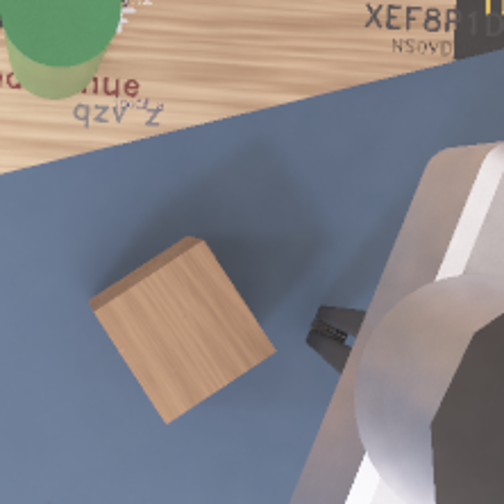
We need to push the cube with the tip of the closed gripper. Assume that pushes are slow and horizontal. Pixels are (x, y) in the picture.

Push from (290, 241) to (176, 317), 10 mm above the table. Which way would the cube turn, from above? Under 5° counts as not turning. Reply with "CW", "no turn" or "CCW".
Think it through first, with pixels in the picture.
In the picture, it goes mostly left.
The center of mass is at (177, 324). Projected to the push's height, it's at (173, 321).
The push's line passes through the center of mass.
Pushing left, through the center of mass, slides it with almost no turn.
Answer: no turn
